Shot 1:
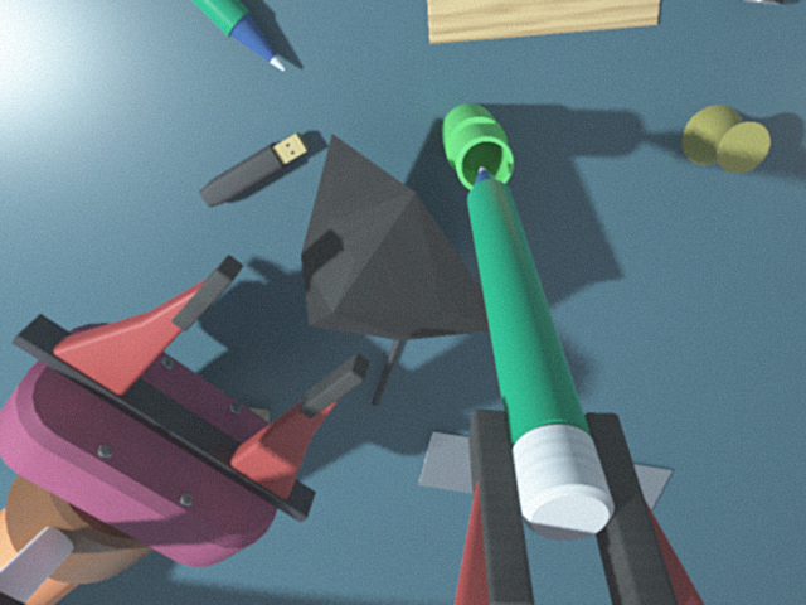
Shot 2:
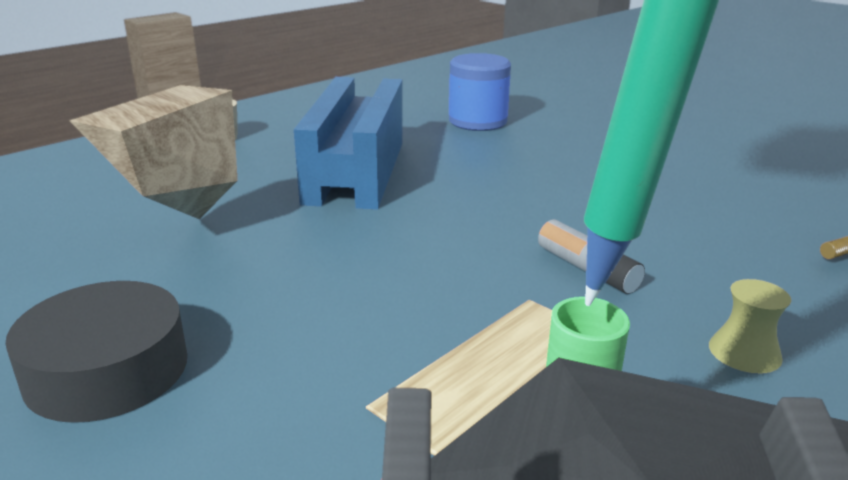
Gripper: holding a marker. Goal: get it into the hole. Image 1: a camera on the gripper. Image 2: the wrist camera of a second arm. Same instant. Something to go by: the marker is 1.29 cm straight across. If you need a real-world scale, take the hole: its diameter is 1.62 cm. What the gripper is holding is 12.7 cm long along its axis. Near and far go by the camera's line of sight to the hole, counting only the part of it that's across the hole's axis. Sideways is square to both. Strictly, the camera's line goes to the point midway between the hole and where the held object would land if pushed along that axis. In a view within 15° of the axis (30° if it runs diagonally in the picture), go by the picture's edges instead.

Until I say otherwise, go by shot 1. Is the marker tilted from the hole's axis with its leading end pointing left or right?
Right

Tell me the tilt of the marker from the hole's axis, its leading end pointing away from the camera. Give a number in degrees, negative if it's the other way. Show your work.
If it were straight, the marker would be seen about 16° from end-on
It's seen about 23° from end-on
Its tail end leans 23 - 16 = 7° away from the camera, so its leading end points toward the camera
=> -7
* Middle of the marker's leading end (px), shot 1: [482, 168]
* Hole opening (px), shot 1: [485, 165]
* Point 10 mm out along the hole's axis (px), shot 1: [489, 173]
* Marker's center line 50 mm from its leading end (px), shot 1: [501, 245]
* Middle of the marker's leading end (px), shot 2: [588, 304]
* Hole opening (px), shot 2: [590, 316]
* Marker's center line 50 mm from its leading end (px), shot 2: [646, 113]
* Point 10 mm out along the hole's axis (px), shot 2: [595, 282]
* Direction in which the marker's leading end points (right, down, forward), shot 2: [-0.11, 0.82, 0.56]
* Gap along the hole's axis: 4.4 mm
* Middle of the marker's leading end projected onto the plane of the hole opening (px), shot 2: [586, 319]
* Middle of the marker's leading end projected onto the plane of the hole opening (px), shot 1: [480, 165]

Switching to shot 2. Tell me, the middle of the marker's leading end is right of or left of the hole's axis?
Left

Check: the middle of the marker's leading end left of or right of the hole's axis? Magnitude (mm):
Left, 0.9 mm
